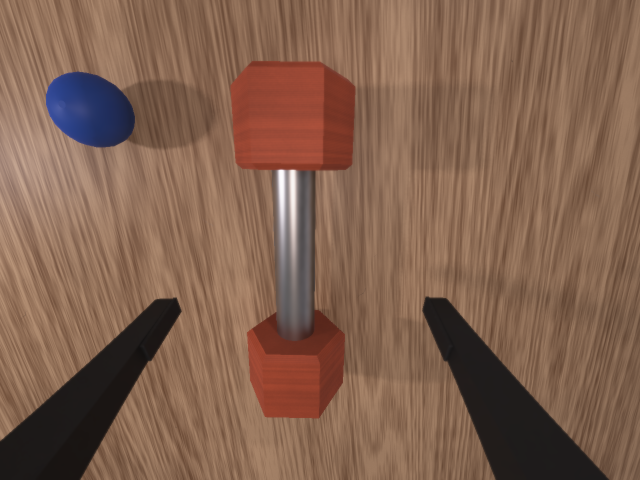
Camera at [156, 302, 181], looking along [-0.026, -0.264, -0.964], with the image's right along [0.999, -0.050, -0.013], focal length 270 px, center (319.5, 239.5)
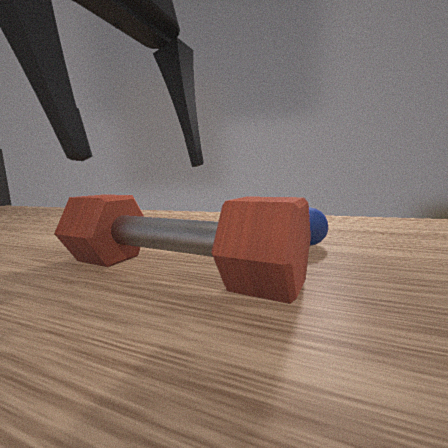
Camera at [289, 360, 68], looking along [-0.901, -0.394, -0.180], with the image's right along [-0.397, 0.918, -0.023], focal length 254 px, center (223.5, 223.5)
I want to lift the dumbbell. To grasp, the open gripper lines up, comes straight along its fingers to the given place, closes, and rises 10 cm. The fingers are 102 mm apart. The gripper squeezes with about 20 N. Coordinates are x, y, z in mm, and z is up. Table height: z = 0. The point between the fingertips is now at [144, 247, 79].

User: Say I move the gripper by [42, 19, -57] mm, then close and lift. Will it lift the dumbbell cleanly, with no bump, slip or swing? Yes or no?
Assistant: No

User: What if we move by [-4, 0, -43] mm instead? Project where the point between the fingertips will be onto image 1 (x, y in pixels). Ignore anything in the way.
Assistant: [300, 266]

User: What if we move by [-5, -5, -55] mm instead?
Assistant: [300, 268]

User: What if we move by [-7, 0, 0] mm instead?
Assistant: [284, 304]

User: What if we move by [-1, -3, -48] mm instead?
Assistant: [306, 268]
